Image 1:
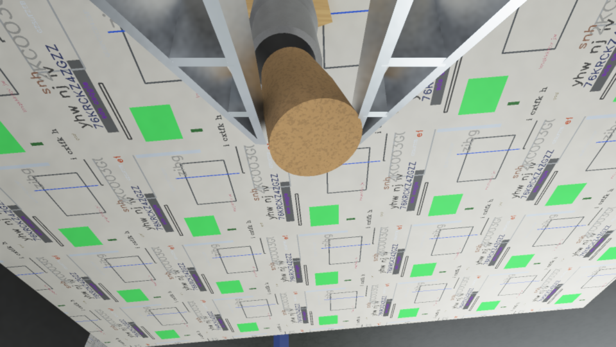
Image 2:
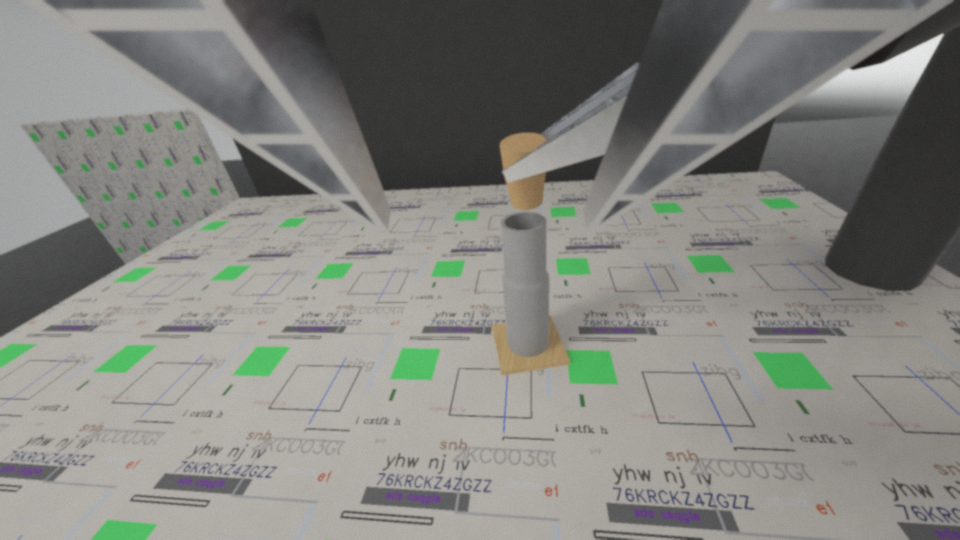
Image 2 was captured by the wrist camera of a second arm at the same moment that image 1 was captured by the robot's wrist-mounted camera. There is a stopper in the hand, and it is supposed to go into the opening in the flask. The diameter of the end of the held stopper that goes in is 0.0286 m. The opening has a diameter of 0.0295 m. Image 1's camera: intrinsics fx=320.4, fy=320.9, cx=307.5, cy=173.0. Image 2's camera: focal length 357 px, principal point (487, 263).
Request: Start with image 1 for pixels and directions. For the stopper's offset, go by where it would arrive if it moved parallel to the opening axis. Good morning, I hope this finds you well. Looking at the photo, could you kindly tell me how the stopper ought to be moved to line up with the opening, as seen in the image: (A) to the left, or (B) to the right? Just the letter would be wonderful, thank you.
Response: A

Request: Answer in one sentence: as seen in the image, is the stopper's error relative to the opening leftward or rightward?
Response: Its error is rightward.

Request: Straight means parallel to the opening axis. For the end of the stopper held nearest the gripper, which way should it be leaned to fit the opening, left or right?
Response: left

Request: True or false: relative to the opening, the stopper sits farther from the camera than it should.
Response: False

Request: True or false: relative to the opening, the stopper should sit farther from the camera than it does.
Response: True
